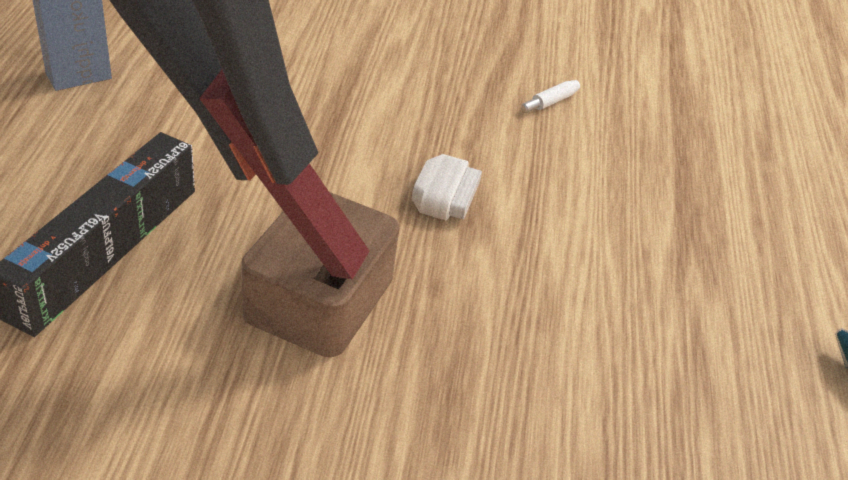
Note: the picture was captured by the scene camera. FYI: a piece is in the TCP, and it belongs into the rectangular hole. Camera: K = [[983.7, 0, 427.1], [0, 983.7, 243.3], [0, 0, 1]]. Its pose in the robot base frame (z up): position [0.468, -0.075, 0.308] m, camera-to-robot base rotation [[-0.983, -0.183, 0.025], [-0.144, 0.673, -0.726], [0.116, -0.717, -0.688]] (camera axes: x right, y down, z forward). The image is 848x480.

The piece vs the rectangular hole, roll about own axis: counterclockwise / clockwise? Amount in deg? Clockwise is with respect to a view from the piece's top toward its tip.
clockwise, 4 degrees
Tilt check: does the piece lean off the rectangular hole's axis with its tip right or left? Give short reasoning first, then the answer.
Tip at (350, 263)
50 mm back along its center line: (288, 176)
If it were straight, that would be at (359, 163)
The difference has a component of 70.3 px left
At about 2.85 px/mm, that's 70.3 / 2.85 = 24.7 mm
Its top leans asin(24.7 / 50) = 30° that way, so its tip points right
Answer: right
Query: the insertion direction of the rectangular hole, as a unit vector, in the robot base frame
[0.00, 0.00, -1.00]
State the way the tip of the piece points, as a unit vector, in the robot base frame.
[-0.48, -0.12, -0.87]
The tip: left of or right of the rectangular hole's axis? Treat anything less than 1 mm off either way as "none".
right
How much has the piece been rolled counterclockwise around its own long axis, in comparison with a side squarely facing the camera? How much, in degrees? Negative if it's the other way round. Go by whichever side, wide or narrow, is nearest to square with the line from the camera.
34
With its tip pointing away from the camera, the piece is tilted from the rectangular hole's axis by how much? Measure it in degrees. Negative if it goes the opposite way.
3
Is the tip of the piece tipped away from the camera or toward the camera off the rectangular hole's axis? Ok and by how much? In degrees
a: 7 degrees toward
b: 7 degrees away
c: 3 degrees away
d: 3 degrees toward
c
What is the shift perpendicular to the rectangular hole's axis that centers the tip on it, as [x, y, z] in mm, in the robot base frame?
[5.8, 1.0, 0.0]
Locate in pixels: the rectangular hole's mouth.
(334, 272)
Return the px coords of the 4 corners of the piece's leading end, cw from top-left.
(348, 248), (369, 251), (352, 279), (331, 276)
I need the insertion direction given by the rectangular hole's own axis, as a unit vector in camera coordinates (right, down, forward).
[-0.12, 0.72, 0.69]
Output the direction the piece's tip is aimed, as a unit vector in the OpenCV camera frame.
[0.39, 0.63, 0.67]
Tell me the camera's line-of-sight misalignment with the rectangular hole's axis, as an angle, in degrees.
44 degrees
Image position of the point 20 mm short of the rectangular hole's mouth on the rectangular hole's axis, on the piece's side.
(337, 235)
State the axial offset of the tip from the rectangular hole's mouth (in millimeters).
5.4 mm
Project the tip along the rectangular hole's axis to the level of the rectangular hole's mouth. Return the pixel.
(349, 273)
